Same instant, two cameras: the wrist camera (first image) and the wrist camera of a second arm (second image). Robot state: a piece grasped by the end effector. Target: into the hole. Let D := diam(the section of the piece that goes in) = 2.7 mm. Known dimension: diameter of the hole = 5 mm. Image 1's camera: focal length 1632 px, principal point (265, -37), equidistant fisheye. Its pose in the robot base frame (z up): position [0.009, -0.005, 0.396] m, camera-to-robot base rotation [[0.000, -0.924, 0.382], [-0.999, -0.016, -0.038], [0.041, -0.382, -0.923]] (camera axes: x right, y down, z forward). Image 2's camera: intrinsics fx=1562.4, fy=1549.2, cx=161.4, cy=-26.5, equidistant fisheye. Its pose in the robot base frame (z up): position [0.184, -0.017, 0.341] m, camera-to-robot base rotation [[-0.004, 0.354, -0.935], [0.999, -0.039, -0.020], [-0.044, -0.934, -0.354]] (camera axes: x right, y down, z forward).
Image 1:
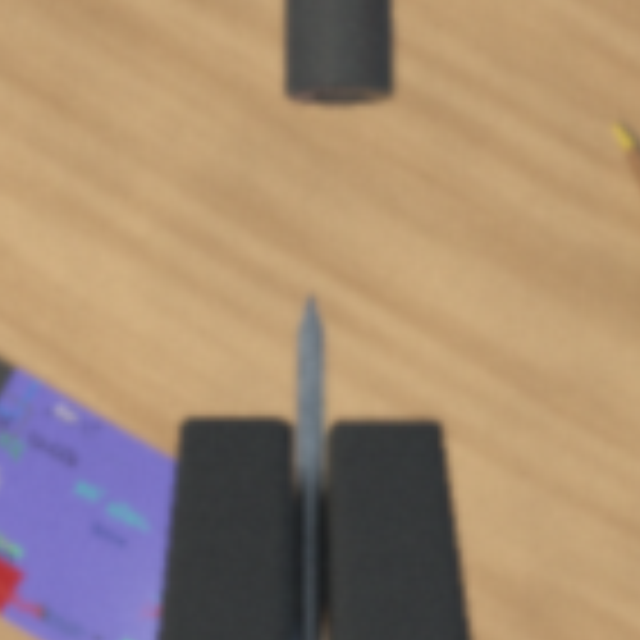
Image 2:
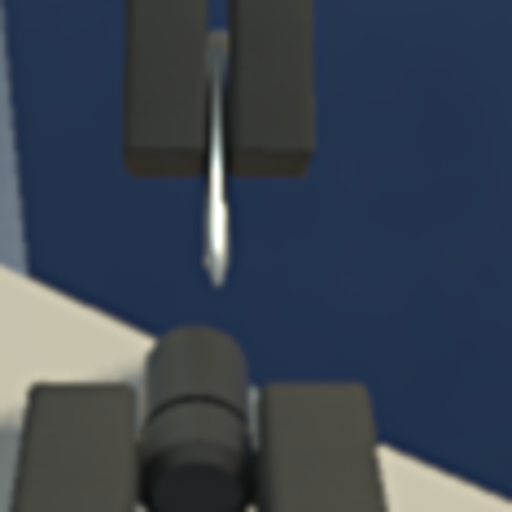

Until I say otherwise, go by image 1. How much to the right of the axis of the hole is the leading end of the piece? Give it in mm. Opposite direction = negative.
-3

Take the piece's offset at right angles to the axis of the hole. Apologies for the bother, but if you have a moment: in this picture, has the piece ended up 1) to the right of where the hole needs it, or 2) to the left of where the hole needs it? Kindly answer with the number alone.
2

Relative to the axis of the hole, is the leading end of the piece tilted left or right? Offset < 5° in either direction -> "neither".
neither

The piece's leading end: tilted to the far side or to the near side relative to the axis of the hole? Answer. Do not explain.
far side

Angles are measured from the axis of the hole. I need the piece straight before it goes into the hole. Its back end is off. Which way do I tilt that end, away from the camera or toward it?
Away from the camera.

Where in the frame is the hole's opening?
(339, 98)

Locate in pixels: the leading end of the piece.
(311, 294)

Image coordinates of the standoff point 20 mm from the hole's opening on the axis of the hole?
(339, 311)

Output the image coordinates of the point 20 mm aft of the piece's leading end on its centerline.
(310, 496)

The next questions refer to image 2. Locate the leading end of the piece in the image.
(217, 285)

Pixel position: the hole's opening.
(194, 371)

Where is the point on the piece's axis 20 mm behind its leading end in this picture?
(216, 156)

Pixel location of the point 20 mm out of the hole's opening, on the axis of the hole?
(193, 288)

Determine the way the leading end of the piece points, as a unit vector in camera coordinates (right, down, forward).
[-0.02, 0.63, -0.78]

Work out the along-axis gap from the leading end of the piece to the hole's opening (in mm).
19

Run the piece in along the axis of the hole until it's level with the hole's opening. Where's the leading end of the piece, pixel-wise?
(221, 361)

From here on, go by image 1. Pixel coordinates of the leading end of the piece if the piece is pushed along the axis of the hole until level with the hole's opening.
(311, 95)
